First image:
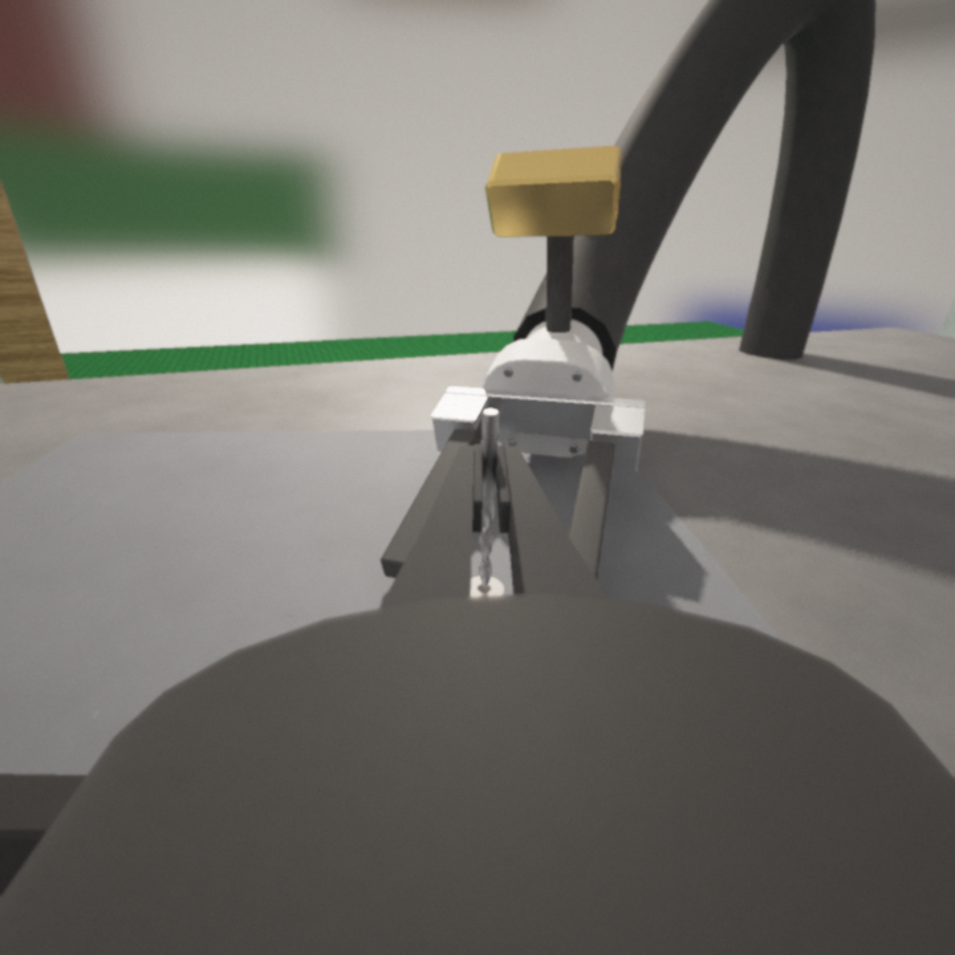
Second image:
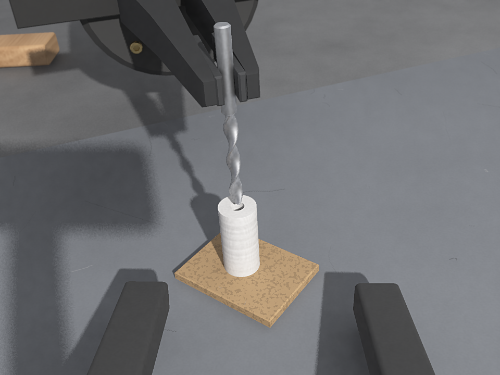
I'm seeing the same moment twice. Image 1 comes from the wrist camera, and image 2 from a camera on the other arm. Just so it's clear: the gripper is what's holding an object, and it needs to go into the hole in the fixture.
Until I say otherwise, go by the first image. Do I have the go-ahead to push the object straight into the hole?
Yes. It's lined up and straight, so guide it straight in.
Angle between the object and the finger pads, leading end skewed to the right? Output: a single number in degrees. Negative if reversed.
0.0
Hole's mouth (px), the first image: [484, 588]
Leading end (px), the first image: [484, 583]
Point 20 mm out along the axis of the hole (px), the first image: [486, 531]
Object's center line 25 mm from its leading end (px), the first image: [487, 509]
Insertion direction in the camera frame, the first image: [-0.03, 0.89, 0.45]
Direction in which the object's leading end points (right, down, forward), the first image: [-0.03, 0.89, 0.45]
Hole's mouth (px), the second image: [237, 206]
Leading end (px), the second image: [236, 201]
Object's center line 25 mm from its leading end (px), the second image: [230, 126]
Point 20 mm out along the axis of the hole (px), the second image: [232, 148]
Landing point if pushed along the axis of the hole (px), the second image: [237, 206]
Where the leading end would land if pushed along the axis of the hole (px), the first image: [484, 588]
